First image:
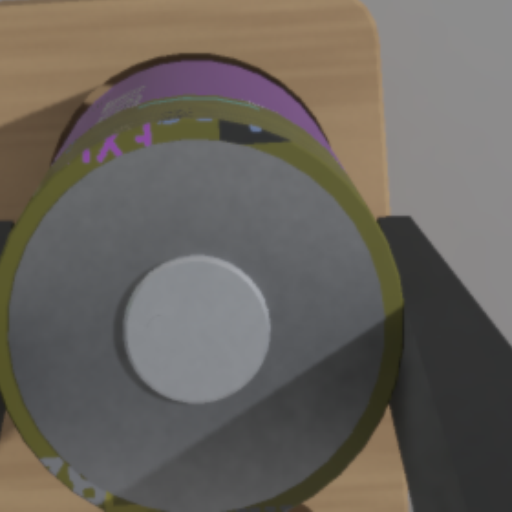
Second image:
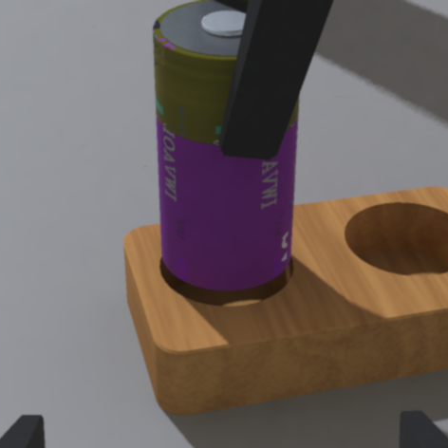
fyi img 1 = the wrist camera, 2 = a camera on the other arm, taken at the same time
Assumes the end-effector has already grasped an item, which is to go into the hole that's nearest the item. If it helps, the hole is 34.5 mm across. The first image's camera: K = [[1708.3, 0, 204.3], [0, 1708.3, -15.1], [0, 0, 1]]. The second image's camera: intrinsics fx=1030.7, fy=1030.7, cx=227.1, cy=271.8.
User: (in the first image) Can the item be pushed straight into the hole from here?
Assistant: Yes. It's lined up and straight, so slide it straight in.
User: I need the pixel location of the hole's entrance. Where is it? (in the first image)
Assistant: [193, 199]
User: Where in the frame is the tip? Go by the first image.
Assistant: [195, 204]
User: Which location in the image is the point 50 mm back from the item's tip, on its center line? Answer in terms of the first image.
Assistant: [196, 297]
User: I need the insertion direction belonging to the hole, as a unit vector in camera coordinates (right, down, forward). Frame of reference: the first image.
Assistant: [-0.01, -0.03, 1.00]
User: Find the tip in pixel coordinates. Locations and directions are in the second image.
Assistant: [226, 251]
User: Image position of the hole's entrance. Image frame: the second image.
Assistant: [226, 264]
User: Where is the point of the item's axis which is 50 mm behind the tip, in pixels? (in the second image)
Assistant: [227, 72]
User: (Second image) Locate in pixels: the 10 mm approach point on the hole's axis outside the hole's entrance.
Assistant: [227, 232]
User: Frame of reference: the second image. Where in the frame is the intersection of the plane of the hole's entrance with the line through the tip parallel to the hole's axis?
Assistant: [226, 263]
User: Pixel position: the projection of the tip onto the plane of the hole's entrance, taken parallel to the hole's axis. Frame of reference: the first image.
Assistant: [195, 198]
